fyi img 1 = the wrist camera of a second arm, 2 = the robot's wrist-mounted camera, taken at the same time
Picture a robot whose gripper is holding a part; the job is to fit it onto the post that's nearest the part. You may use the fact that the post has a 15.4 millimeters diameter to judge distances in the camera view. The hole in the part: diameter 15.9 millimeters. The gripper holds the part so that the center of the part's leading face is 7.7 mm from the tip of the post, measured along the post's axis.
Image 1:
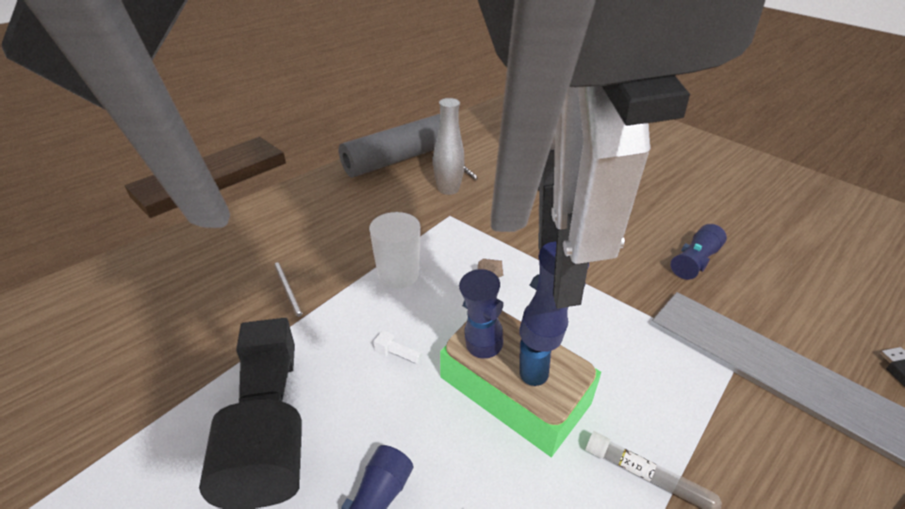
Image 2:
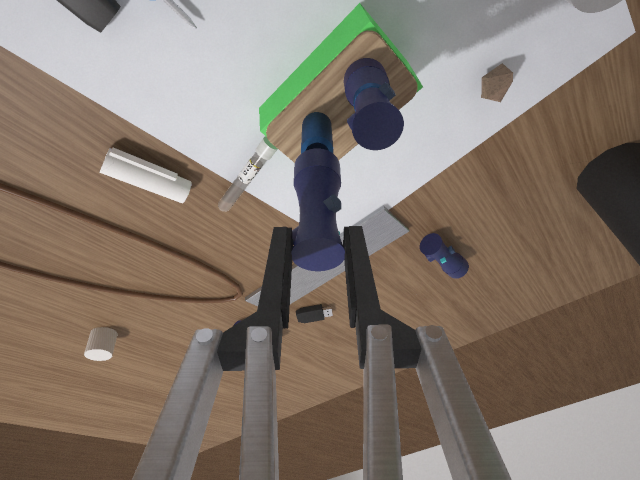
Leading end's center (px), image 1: [541, 333]
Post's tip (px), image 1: [535, 342]
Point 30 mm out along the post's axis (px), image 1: [537, 305]
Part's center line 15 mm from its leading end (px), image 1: [547, 313]
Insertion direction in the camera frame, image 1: [0.09, 0.68, 0.73]
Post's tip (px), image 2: [317, 153]
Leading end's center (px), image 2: [317, 166]
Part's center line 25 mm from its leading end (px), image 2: [317, 205]
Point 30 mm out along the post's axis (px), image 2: [317, 190]
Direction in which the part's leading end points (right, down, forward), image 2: [-0.01, -0.76, 0.66]
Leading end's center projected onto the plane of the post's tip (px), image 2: [317, 158]
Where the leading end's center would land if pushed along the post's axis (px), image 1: [540, 342]
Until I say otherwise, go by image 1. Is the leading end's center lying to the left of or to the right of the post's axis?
Right
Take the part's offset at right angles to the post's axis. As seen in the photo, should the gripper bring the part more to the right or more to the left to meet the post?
It should bring it more to the left.
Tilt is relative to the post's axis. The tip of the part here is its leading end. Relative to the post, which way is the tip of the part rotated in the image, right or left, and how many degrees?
Left, 8 degrees
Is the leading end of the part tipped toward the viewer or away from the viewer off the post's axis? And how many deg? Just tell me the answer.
2° toward
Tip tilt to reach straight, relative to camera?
2° away from the camera.
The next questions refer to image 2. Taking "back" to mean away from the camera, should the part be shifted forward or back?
forward
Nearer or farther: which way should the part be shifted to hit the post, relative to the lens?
Nearer
